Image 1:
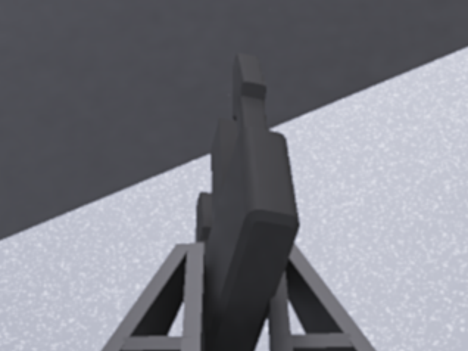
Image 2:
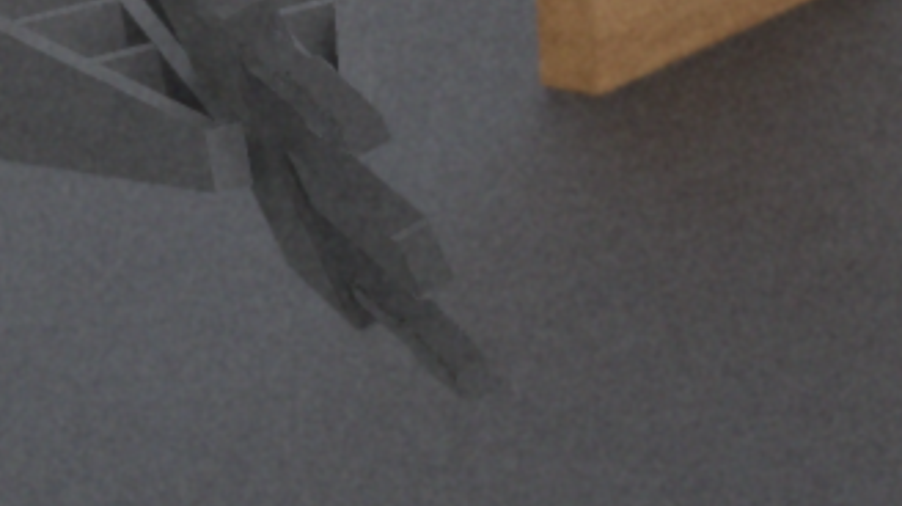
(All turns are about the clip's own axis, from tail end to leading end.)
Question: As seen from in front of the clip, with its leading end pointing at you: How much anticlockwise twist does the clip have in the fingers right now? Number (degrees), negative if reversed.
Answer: 15
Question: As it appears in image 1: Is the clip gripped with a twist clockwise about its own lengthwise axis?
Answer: Yes
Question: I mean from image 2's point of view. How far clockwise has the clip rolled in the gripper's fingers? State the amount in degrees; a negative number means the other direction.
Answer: -15
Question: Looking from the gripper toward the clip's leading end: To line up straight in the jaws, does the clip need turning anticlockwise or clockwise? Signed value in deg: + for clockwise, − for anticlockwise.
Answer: -15
